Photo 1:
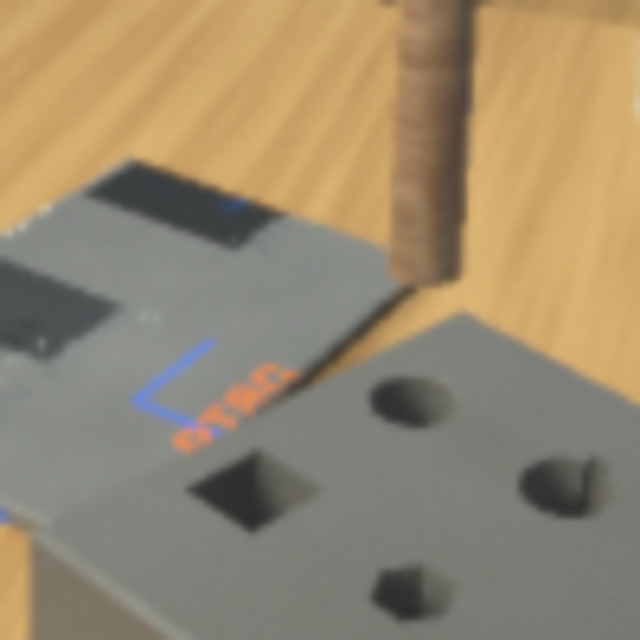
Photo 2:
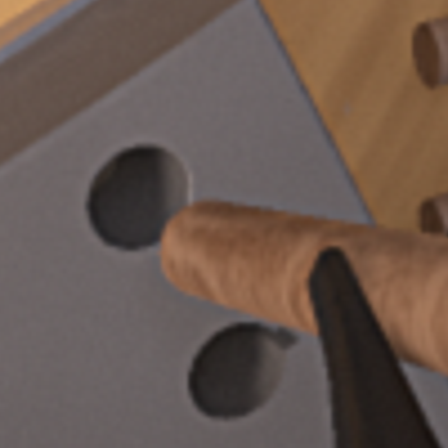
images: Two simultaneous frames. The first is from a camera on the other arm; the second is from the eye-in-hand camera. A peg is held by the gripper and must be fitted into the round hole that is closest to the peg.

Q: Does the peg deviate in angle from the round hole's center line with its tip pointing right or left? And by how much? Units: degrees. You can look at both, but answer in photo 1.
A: right, 2 degrees
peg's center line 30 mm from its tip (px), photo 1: (436, 52)
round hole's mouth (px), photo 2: (140, 198)
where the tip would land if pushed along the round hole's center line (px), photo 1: (412, 400)
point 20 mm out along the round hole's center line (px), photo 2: (207, 247)
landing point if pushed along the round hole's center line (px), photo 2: (137, 198)
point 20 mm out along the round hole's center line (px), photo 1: (427, 274)
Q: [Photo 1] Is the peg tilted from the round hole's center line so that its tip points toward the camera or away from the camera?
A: toward
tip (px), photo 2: (205, 247)
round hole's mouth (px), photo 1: (414, 400)
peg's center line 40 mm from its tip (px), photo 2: (409, 296)
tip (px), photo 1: (424, 273)
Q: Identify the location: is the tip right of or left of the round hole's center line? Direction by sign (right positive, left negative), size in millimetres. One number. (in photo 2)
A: -0.3
